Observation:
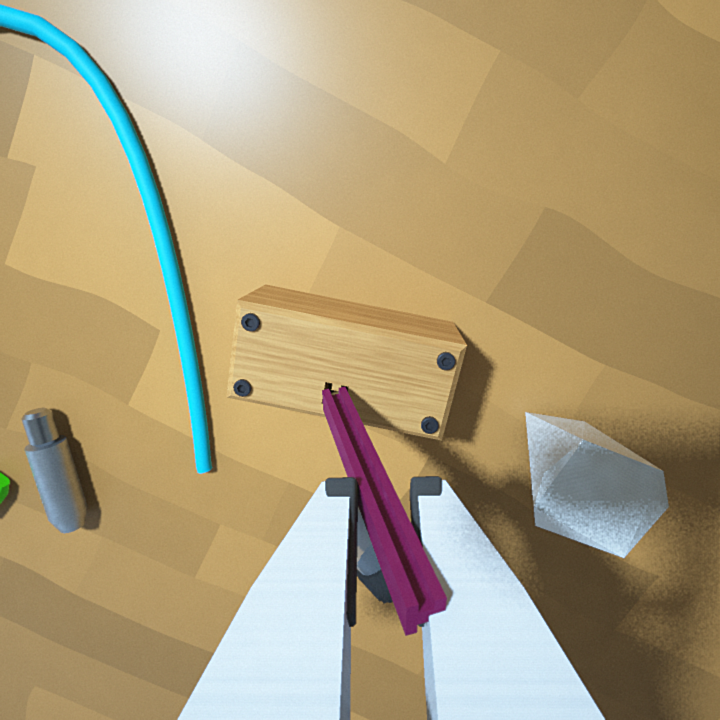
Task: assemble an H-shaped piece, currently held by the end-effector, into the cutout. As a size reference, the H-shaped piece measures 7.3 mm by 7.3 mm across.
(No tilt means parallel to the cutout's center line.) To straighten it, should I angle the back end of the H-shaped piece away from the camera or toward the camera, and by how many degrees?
Toward the camera, 4 degrees
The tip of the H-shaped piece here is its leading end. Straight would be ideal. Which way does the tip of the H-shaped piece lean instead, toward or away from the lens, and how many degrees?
Toward the lens, 4°
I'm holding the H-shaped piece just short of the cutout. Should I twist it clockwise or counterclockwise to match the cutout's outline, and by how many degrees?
Clockwise, 13 degrees.
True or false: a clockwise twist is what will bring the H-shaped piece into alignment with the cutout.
True
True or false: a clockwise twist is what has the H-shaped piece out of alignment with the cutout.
False
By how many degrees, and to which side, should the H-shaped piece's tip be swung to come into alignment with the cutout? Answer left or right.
20 degrees, right
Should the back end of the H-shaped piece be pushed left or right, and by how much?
Left, 20°
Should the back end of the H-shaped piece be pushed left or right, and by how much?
Left, 20°
